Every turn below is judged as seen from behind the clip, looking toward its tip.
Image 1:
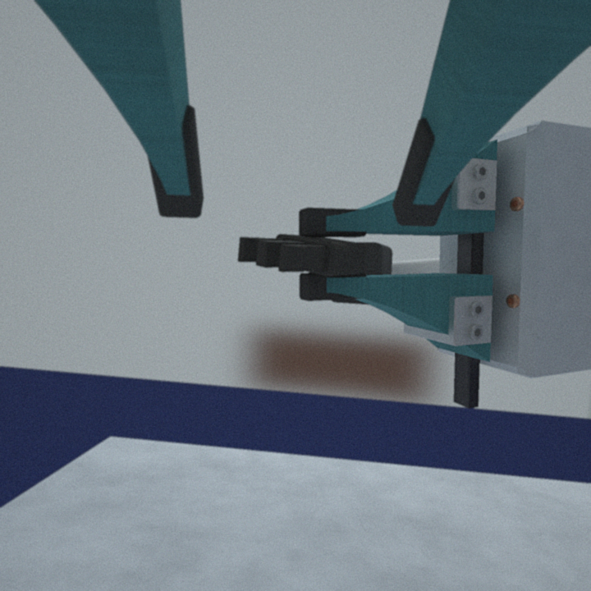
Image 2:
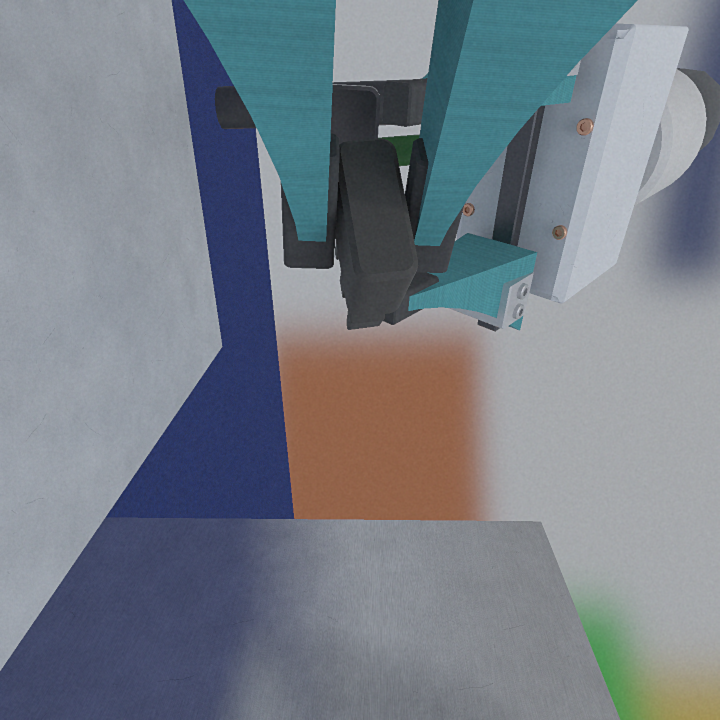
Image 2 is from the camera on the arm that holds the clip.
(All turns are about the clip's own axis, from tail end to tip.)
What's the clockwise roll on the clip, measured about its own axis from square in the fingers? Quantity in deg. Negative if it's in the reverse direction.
-9
